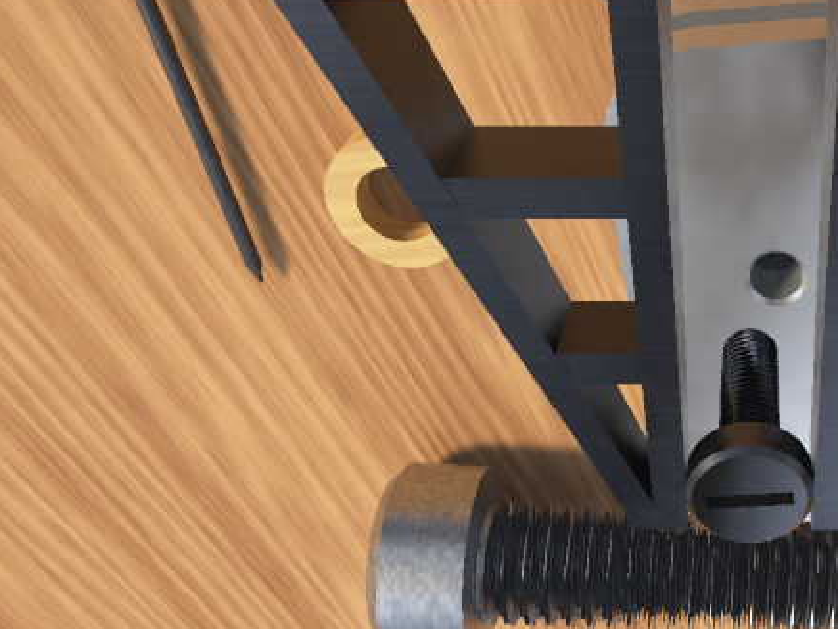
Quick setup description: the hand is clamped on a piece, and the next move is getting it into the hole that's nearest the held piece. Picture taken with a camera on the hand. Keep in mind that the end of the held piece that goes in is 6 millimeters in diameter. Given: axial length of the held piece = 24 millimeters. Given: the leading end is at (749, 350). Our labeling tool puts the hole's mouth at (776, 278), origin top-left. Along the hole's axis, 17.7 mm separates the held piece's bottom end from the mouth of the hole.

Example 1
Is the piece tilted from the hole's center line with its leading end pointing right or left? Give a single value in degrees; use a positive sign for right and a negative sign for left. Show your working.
Leading end at (749, 350)
20 mm back along its center line: (749, 470)
If it were straight, that would be at (750, 470)
The difference has a component of 1.1 px left
At about 10.99 px/mm, that's 1.1 / 10.99 = 0.1 mm
Its tail end leans asin(0.1 / 20) = 0° that way
=> 0
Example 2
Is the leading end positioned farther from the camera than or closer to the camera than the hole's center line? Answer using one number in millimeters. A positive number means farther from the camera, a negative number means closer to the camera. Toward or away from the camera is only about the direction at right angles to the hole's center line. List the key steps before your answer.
Leading end at (749, 350), hole at (776, 278)
Gap along the axis ≈ 17.7 mm
Pushed straight in, it lands at (749, 270)
Its miss has a component of 9.4 px closer to the camera
Scale that way ≈ 7.33 px/mm
Offset = 9.4 / 7.33 = 1.3 mm
=> -1.3
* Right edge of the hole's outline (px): (803, 277)
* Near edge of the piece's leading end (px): (748, 327)
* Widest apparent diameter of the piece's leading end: 54 px
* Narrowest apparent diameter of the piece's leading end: 45 px
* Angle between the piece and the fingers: 90°
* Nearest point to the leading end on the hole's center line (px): (780, 359)
